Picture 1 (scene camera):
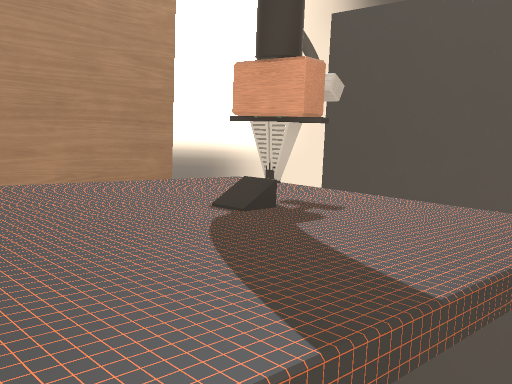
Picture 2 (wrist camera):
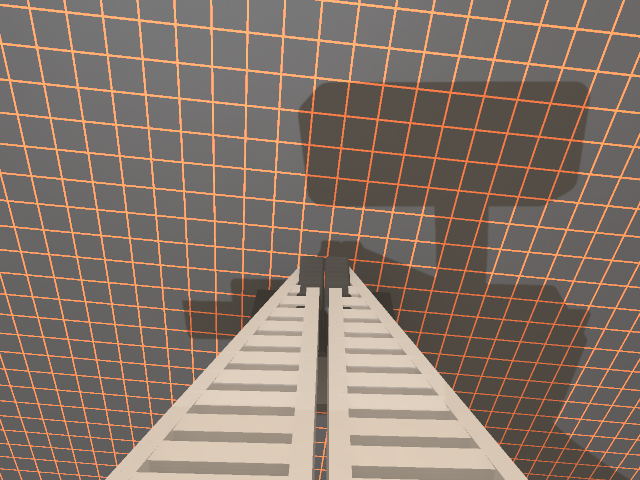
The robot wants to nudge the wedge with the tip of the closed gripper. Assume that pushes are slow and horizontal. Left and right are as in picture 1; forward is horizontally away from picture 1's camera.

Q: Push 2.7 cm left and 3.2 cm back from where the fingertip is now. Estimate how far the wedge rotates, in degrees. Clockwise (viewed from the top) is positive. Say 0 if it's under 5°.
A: 0
